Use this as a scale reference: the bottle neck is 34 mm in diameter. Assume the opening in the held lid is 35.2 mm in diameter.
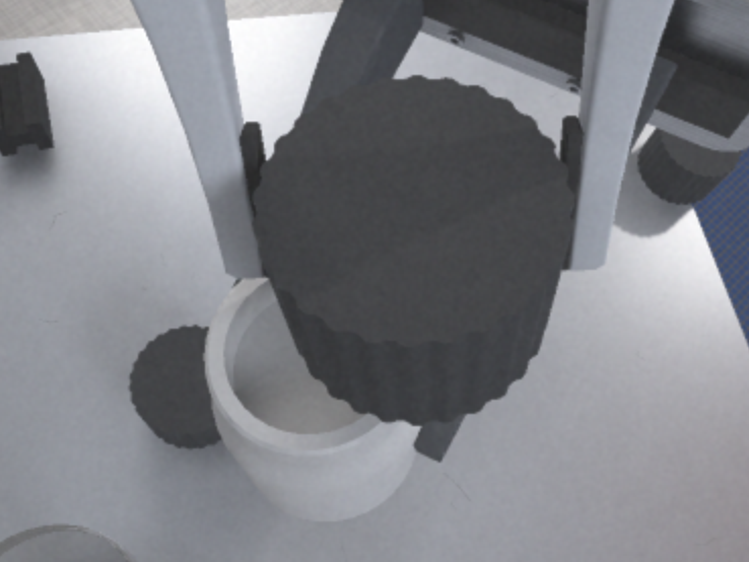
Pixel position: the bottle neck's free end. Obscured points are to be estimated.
(313, 346)
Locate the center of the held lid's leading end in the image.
(419, 299)
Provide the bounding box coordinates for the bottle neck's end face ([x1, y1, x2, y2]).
[208, 253, 416, 450]
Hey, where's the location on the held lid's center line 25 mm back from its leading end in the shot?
(414, 211)
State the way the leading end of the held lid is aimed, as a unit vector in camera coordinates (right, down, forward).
[-0.02, 0.52, 0.85]
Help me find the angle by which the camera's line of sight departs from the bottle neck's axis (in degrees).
20 deg
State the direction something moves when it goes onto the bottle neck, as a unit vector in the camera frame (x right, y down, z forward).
[-0.09, 0.47, 0.88]
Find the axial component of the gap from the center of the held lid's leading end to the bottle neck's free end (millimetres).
10.1 mm
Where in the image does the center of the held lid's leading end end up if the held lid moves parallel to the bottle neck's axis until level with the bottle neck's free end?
(416, 322)
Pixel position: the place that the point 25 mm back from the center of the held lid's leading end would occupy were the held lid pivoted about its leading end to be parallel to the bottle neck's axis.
(428, 222)
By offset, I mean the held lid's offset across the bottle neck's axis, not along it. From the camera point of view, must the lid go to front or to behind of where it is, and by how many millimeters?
To front, 2.9 mm
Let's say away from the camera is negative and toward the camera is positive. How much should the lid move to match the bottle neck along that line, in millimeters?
+2.9 mm
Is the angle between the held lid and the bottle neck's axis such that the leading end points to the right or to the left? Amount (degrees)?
Right, 4 deg
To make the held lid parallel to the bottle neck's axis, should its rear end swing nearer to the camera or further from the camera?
Nearer
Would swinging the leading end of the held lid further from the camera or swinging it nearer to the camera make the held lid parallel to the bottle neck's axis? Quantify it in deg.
Further, 4 deg
